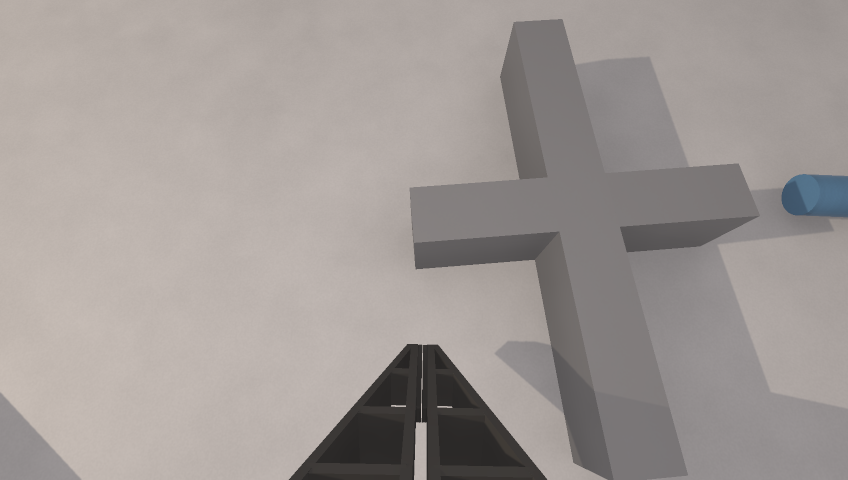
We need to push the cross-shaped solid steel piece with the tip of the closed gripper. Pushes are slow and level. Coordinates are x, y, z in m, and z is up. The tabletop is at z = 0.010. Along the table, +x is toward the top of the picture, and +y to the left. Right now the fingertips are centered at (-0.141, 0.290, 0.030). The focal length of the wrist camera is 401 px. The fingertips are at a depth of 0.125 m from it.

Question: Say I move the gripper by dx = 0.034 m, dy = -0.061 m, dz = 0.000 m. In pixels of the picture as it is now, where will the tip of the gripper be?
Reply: (599, 247)

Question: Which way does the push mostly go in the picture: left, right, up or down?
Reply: right

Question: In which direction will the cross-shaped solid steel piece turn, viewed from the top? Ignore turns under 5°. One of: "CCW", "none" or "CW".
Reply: CCW

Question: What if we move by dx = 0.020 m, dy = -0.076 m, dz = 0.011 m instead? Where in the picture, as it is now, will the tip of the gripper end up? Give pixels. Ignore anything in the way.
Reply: (672, 278)
